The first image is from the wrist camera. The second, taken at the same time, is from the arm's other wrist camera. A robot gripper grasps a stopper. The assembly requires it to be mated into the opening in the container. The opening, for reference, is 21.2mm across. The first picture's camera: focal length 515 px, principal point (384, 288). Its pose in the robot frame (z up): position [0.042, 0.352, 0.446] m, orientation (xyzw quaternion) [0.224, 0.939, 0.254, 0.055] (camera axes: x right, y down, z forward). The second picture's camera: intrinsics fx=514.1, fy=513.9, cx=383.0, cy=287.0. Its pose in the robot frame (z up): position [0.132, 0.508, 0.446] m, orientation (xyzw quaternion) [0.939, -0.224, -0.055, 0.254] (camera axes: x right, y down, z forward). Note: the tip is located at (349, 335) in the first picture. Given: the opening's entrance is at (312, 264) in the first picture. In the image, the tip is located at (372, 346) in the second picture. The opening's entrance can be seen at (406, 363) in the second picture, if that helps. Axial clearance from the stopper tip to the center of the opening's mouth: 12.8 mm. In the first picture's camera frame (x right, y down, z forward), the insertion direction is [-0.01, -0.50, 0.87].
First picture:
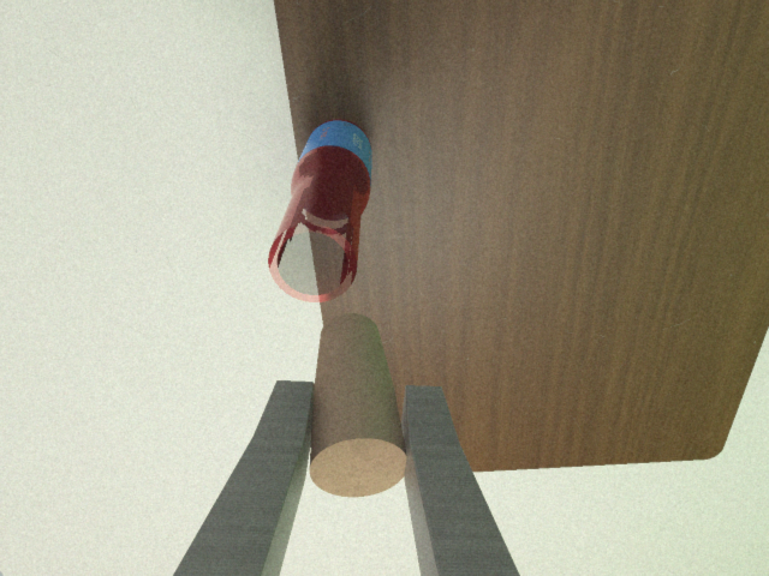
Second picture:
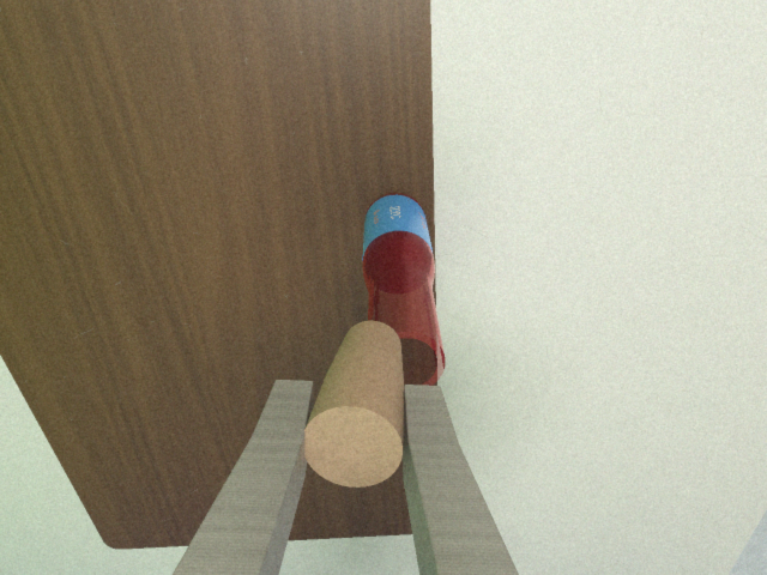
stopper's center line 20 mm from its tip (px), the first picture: (353, 386)
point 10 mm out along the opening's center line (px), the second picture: (407, 383)
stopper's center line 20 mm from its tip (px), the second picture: (364, 384)
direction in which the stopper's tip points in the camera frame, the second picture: [0.08, -0.39, 0.92]
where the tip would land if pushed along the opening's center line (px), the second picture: (372, 322)
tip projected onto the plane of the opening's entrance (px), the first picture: (351, 312)
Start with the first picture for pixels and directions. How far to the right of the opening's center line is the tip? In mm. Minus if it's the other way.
+14
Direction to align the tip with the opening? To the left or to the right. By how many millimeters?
left, 14 mm
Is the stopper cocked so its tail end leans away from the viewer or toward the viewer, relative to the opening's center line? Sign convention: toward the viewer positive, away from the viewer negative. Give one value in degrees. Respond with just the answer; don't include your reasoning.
-5.8
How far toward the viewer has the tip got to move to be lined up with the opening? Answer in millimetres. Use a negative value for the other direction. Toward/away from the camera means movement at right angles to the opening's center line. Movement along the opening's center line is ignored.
+15
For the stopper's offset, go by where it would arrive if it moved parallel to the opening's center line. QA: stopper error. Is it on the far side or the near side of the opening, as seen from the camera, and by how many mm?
Far side, 15 mm
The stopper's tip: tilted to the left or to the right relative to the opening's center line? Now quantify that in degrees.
left, 6.3°
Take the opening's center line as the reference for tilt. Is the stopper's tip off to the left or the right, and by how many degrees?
The left, 6.3°
